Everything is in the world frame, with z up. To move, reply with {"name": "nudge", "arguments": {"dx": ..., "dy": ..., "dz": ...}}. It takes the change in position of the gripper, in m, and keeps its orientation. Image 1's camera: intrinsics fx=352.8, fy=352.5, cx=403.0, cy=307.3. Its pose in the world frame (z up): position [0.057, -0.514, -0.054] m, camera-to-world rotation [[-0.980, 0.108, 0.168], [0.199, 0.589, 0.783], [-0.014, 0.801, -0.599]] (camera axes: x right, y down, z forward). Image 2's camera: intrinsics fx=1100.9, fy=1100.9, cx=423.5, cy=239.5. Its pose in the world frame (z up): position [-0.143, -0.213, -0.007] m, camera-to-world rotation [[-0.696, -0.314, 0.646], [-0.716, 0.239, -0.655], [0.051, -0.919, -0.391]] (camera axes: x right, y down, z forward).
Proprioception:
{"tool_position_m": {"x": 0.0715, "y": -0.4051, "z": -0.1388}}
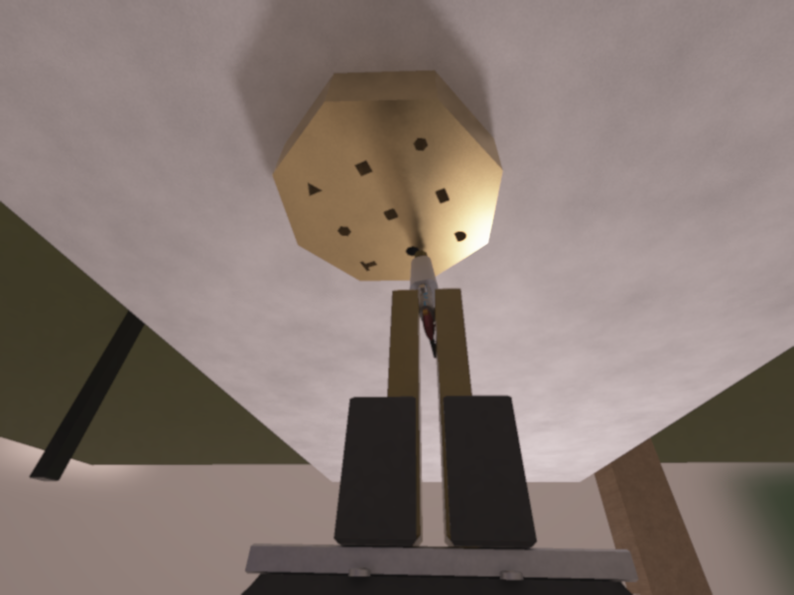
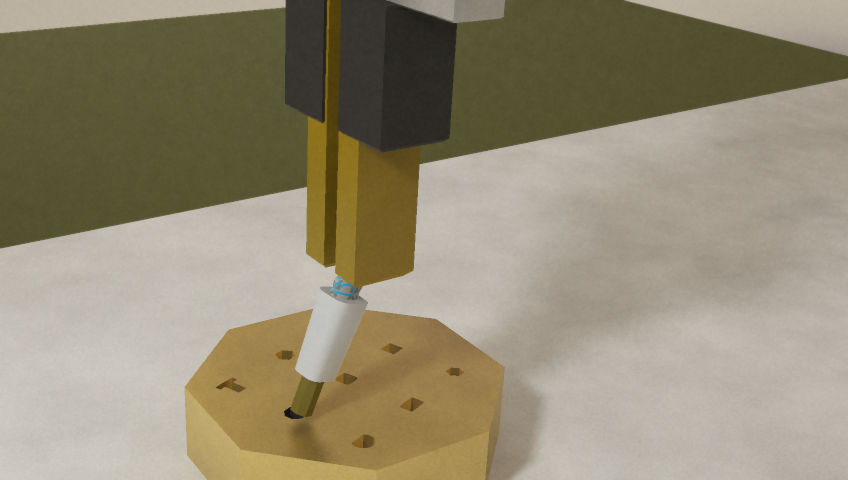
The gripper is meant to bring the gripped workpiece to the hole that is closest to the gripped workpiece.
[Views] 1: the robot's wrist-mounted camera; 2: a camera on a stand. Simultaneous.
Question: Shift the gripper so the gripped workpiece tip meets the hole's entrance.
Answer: {"name": "nudge", "arguments": {"dx": 0.0041, "dy": -0.0013, "dz": -0.0029}}

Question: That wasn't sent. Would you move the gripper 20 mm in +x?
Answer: {"name": "nudge", "arguments": {"dx": 0.0200, "dy": 0.0000, "dz": 0.0000}}
